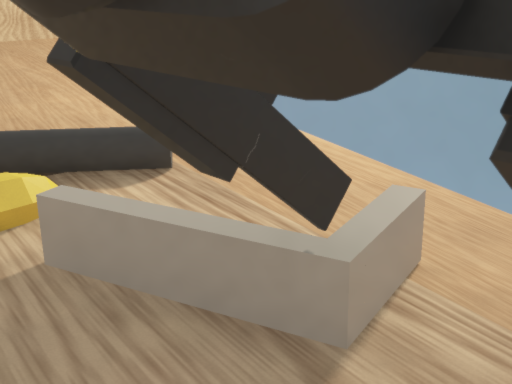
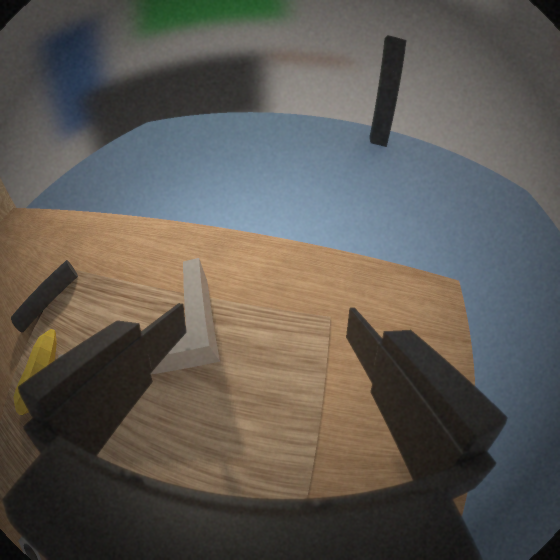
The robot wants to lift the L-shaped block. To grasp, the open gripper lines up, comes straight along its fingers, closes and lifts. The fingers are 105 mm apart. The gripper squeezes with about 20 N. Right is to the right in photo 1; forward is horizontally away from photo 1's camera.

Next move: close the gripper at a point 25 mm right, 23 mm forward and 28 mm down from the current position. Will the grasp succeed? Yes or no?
No
